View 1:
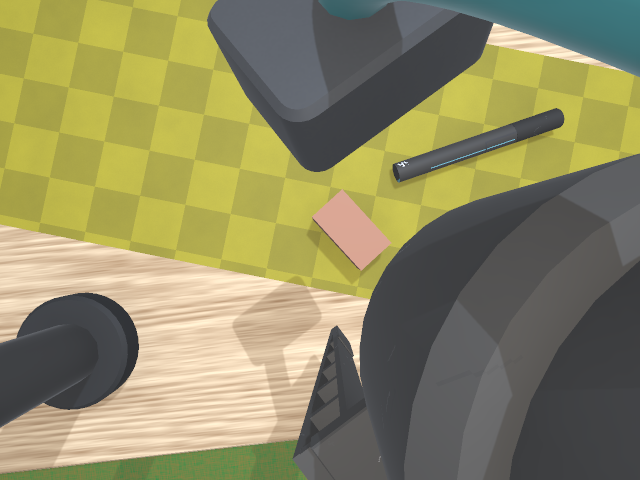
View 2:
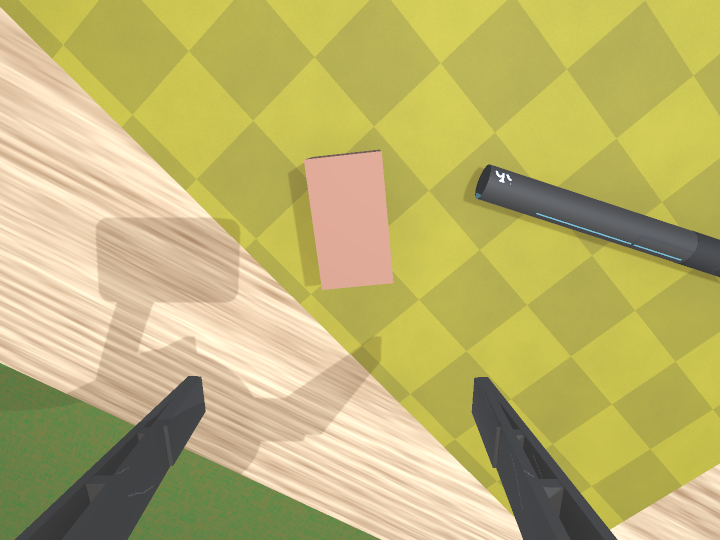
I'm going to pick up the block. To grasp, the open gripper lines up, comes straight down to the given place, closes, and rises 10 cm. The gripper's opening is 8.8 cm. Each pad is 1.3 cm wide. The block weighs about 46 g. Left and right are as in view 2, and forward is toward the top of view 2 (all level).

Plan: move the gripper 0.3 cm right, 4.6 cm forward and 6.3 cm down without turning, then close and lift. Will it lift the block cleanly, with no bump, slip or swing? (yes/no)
yes
